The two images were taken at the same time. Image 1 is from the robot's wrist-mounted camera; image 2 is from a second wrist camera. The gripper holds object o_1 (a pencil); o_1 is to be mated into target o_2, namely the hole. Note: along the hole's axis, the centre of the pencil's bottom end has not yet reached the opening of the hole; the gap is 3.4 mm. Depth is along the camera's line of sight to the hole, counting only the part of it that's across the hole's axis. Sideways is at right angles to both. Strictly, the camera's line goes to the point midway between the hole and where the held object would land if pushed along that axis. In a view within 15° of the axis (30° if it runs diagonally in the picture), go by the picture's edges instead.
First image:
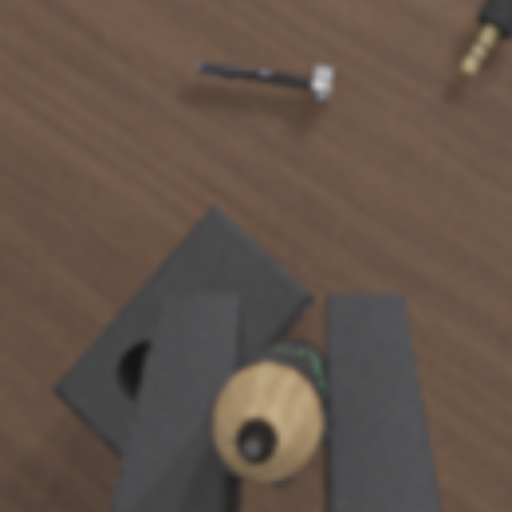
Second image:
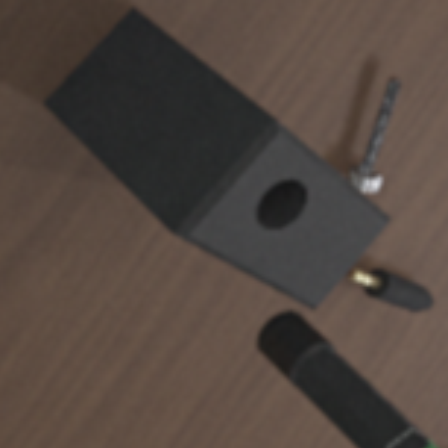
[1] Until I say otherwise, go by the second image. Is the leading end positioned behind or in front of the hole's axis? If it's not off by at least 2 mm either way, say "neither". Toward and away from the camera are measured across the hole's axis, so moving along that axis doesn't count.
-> Behind

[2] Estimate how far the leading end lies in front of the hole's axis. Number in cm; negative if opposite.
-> -2.18
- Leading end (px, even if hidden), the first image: (296, 369)
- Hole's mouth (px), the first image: (146, 372)
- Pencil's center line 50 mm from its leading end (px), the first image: (289, 383)
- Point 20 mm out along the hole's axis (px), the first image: (129, 377)
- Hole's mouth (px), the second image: (282, 205)
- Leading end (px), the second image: (277, 329)
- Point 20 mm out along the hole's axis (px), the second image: (346, 260)
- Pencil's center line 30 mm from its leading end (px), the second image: (368, 419)
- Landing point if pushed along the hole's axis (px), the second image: (267, 320)
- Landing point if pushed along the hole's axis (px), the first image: (297, 369)
